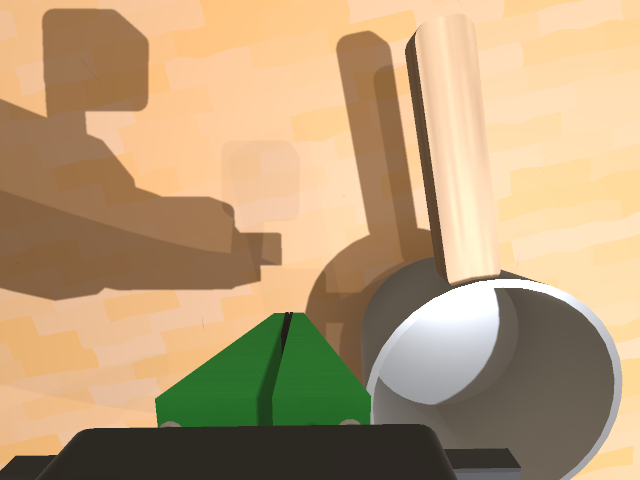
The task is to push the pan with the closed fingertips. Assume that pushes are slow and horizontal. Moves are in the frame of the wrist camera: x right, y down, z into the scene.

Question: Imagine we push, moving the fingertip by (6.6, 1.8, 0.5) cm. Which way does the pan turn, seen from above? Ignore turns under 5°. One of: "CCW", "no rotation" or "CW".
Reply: no rotation
